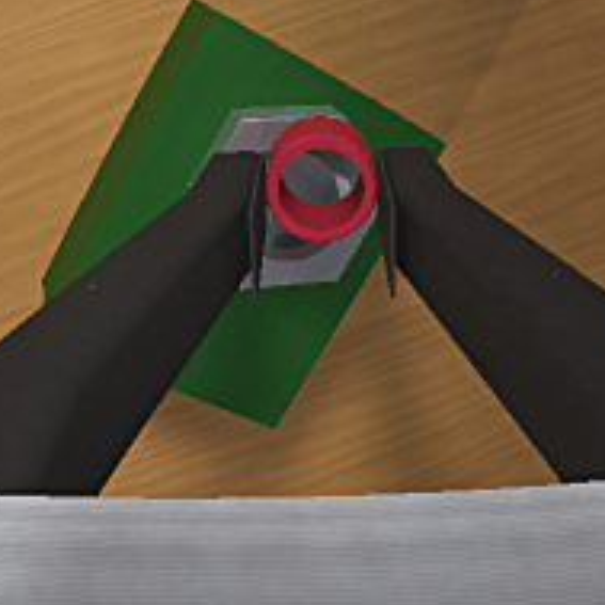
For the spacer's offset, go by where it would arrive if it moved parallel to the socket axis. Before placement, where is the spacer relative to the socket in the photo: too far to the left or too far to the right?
It's too far to the right.
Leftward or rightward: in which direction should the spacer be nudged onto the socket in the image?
Leftward
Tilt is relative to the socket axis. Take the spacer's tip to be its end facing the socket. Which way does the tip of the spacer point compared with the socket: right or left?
Right
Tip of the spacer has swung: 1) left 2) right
2
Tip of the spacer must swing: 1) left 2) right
1
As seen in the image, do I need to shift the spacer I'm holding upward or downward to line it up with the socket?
downward
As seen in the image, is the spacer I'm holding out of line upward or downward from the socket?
upward
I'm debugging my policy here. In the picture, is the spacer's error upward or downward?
Upward
